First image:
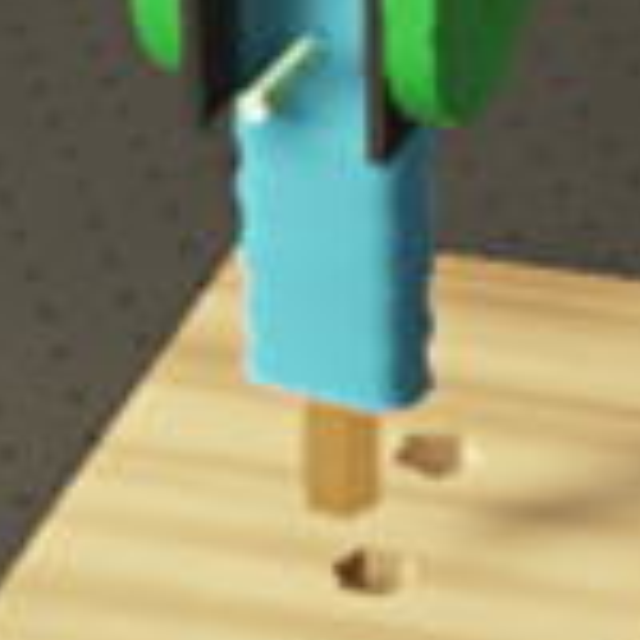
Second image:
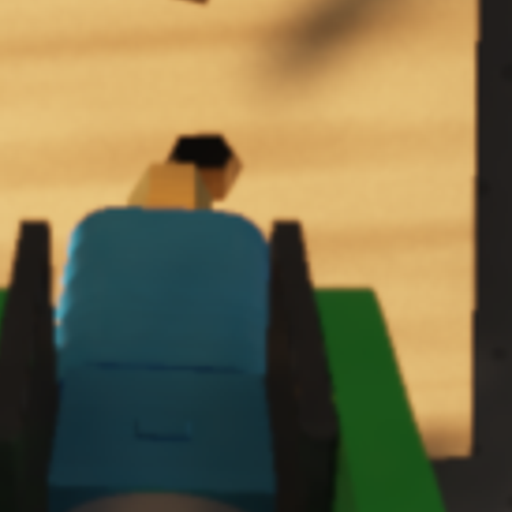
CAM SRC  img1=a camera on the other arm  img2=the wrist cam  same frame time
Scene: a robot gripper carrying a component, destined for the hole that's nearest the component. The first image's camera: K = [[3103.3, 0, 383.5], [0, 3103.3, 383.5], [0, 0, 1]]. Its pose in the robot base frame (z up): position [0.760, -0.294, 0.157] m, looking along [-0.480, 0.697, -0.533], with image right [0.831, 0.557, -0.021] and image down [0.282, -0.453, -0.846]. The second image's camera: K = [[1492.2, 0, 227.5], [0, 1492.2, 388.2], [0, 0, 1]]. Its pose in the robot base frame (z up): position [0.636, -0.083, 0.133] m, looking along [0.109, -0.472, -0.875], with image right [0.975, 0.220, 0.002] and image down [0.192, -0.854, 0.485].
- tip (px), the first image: (342, 496)
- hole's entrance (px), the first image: (373, 571)
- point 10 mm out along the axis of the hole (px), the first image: (370, 468)
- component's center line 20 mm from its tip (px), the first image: (338, 280)
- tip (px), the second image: (170, 196)
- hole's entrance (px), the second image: (202, 168)
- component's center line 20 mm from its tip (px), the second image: (167, 304)
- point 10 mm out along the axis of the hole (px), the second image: (200, 212)
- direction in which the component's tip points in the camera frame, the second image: [-0.02, -0.49, 0.87]
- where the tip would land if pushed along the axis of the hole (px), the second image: (173, 167)
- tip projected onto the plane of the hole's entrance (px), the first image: (344, 565)

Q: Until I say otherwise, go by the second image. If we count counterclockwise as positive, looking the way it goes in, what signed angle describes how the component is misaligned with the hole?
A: -7°

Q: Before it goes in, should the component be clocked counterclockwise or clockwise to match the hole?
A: counterclockwise

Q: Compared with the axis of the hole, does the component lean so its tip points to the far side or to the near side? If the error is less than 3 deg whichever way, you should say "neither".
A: neither

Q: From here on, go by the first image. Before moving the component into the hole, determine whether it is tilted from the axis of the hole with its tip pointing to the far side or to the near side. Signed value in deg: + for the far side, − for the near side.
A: 1

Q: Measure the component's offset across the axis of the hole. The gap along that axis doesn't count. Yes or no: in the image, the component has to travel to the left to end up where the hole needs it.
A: No

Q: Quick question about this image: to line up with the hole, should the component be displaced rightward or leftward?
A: It should be displaced rightward.
